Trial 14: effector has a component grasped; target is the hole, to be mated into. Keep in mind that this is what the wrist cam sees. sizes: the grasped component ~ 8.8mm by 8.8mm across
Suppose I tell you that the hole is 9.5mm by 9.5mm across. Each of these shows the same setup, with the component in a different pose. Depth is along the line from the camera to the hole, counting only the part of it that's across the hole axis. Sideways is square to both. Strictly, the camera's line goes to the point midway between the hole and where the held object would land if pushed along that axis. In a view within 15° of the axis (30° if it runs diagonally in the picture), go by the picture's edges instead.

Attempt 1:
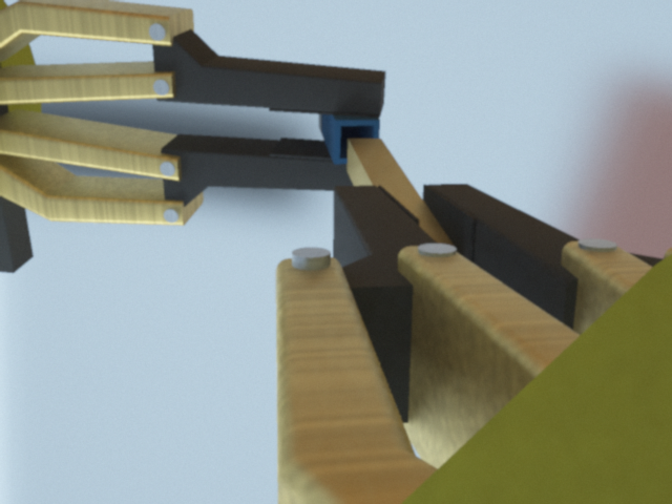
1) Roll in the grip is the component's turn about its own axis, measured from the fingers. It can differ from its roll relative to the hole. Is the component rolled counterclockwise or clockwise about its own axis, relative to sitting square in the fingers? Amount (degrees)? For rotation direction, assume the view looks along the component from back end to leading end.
0 degrees
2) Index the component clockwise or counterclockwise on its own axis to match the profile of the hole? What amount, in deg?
0 degrees
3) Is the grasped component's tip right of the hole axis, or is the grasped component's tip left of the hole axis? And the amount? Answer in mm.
0.0 mm
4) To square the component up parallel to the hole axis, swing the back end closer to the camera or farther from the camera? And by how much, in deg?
0 degrees
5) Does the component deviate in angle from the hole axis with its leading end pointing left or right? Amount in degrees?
0 degrees
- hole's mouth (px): (357, 142)
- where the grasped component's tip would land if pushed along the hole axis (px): (357, 142)
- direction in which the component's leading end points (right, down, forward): [-0.13, -0.43, 0.90]

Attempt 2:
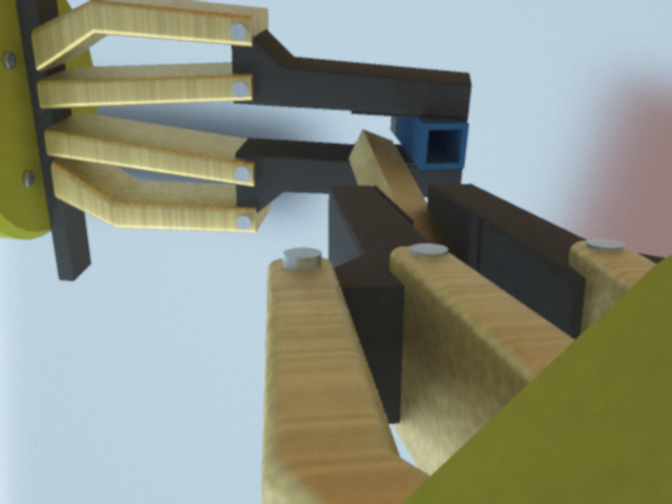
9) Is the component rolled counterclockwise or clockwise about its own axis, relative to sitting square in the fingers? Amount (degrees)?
clockwise, 21 degrees
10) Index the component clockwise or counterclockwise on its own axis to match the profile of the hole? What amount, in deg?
counterclockwise, 21 degrees
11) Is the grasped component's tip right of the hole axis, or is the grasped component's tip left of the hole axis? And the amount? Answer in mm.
left, 20.2 mm
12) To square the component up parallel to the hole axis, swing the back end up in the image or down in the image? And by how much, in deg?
up, 2 degrees
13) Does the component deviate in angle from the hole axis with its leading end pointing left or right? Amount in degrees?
right, 2 degrees
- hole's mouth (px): (444, 146)
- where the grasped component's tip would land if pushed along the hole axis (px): (370, 149)
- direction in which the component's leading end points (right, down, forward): [-0.10, -0.45, 0.88]

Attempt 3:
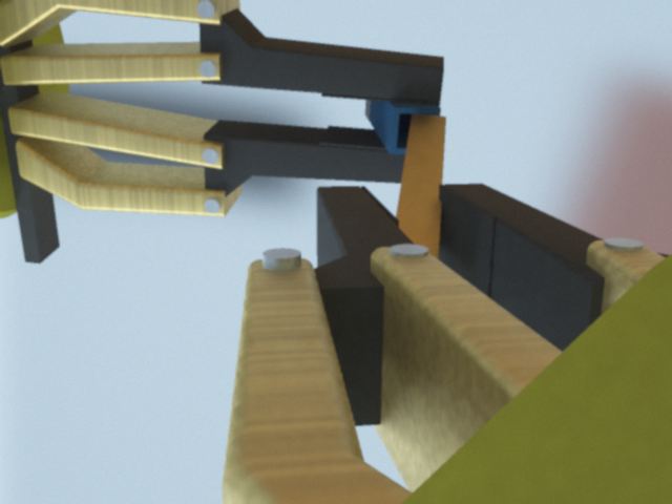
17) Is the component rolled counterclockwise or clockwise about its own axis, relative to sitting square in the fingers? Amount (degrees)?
counterclockwise, 1 degree
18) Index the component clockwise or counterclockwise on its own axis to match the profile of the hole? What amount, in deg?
clockwise, 1 degree
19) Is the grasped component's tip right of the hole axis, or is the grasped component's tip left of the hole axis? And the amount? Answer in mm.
right, 2.7 mm
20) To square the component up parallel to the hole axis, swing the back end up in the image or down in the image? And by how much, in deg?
up, 8 degrees
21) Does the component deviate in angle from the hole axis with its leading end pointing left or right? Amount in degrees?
right, 16 degrees
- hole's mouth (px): (415, 131)
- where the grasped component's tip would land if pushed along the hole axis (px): (425, 128)
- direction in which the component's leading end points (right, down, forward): [0.15, -0.55, 0.82]

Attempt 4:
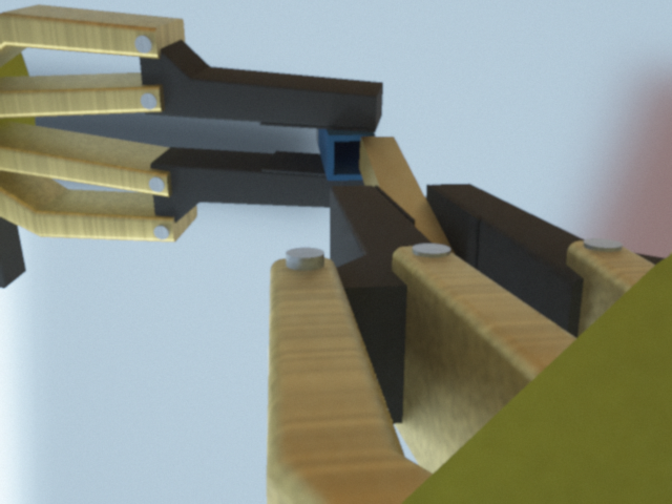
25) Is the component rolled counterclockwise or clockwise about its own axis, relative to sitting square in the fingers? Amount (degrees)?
0 degrees
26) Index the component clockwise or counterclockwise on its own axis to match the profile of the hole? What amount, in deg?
counterclockwise, 1 degree
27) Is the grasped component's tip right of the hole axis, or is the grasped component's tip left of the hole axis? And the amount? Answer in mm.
right, 6.7 mm
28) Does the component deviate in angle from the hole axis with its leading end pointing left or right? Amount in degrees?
right, 2 degrees
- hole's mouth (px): (351, 158)
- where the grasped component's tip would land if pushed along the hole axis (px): (375, 150)
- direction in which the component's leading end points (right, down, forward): [-0.08, -0.44, 0.90]
